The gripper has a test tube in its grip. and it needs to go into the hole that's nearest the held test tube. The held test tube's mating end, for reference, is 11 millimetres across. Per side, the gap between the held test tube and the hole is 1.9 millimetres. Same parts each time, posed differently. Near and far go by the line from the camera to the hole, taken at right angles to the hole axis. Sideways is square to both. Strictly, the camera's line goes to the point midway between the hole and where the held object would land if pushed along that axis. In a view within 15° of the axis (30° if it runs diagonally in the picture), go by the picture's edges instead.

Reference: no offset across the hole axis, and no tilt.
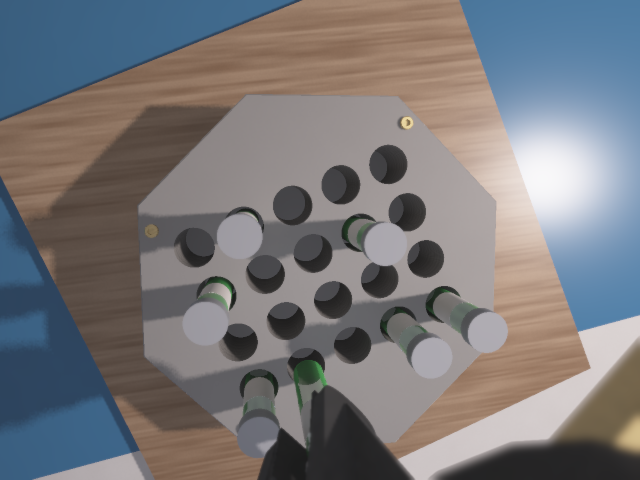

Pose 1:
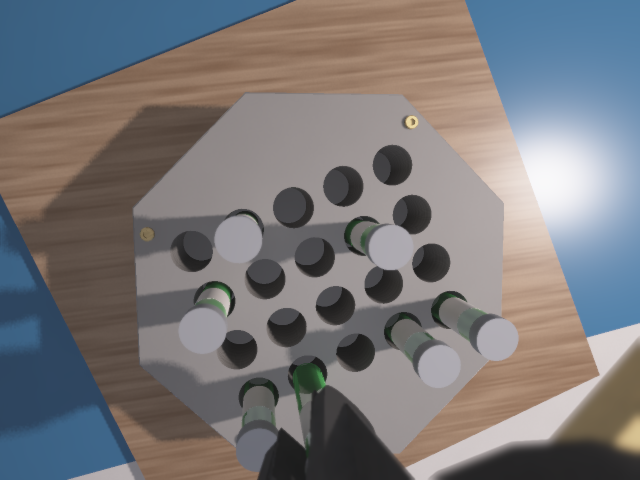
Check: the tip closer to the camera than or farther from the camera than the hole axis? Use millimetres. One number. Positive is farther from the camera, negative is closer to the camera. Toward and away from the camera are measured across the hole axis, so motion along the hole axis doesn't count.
0.5
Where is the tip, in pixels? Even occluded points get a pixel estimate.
(307, 376)

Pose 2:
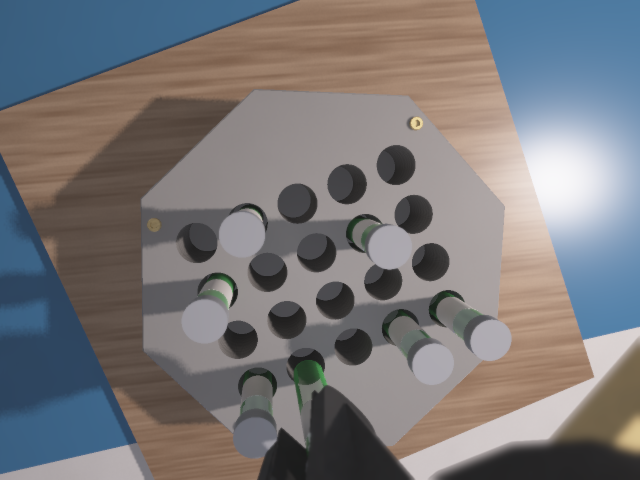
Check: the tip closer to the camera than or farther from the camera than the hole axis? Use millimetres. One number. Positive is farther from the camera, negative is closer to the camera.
0.6
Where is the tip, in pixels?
(307, 373)

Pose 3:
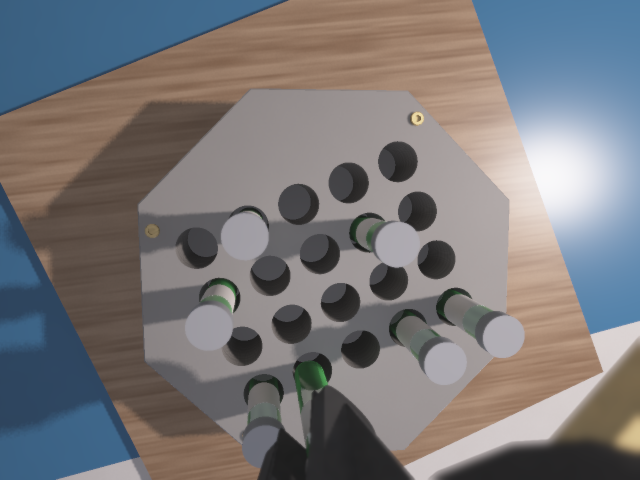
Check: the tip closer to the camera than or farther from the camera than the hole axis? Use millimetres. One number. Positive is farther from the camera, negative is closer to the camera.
0.6
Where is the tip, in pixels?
(308, 374)

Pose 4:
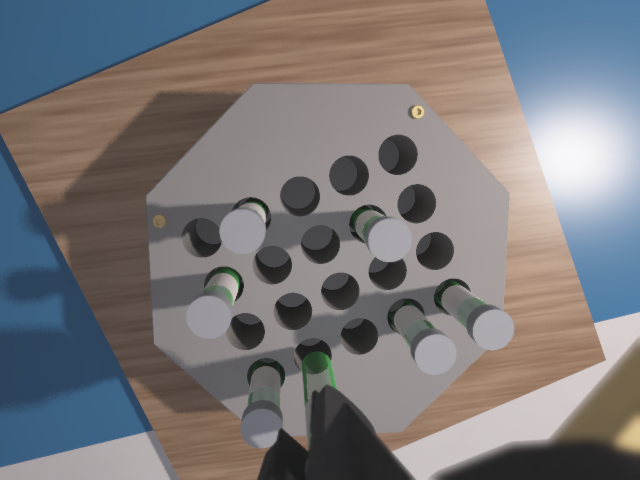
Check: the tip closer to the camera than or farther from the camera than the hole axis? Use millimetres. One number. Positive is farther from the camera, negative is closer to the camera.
0.0
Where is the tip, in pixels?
(316, 364)

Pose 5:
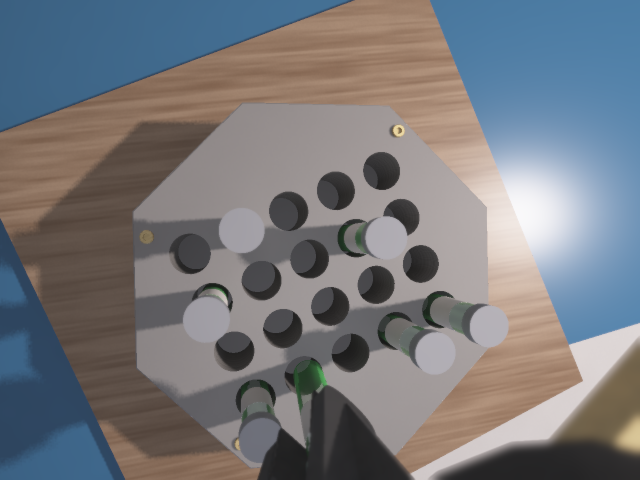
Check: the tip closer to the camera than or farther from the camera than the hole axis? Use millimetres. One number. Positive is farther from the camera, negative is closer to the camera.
-0.9
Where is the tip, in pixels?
(307, 373)

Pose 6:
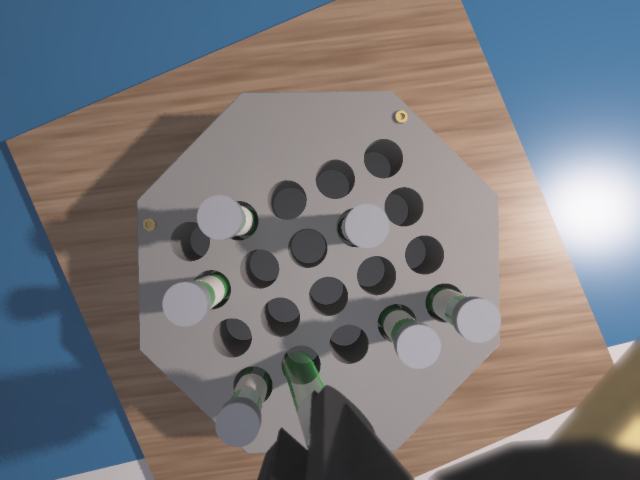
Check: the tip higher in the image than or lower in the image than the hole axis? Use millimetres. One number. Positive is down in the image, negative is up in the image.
-1.1
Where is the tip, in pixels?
(297, 364)
